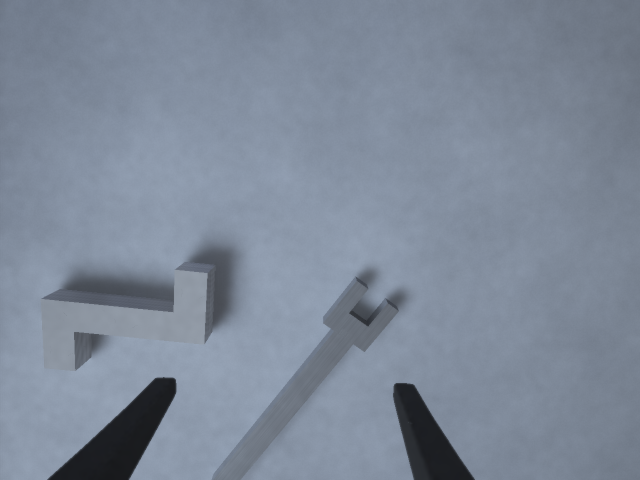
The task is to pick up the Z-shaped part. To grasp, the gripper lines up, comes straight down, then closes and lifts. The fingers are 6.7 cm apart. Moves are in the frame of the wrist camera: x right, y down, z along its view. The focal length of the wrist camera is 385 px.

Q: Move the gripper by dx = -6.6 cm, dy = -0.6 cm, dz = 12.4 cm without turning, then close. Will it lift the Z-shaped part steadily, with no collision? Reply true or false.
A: false

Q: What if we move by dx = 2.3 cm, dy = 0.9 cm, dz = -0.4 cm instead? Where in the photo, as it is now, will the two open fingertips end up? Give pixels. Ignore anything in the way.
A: (250, 420) and (473, 426)
